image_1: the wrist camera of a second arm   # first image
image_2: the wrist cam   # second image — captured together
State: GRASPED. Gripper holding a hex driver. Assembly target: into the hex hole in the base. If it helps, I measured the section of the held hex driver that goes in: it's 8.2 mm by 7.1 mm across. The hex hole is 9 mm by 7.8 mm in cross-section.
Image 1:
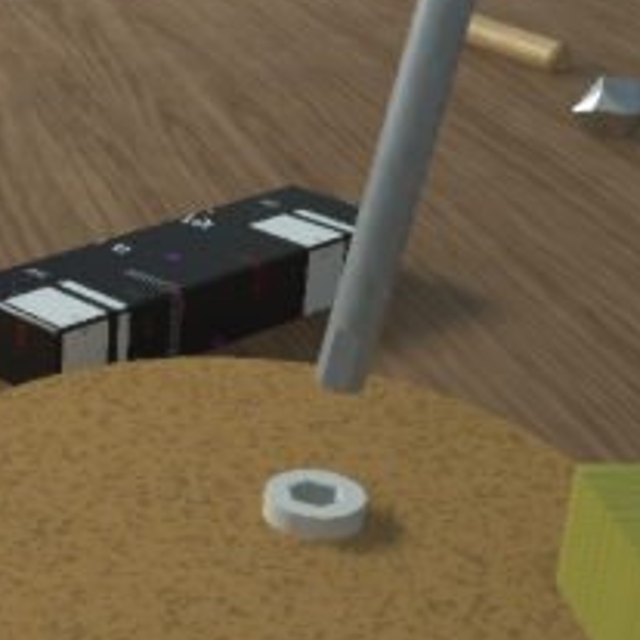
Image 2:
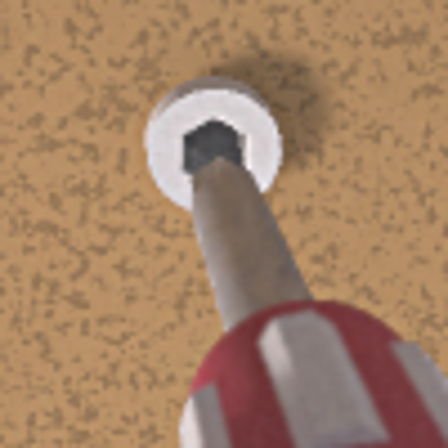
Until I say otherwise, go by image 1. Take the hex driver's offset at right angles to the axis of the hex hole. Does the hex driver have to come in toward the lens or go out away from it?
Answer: in
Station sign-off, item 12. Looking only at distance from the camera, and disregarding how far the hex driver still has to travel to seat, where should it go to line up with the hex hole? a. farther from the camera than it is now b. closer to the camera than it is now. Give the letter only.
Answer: b
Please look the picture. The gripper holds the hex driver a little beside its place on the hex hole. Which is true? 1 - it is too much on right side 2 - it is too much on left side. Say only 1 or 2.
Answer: 1
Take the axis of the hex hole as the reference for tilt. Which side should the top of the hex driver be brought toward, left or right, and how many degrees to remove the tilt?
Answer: Left, 9.0°
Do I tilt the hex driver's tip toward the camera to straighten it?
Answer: No.
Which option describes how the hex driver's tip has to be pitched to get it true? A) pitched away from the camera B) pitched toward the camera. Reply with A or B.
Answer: A
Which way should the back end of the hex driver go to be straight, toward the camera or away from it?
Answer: Toward the camera, by 9.2°.
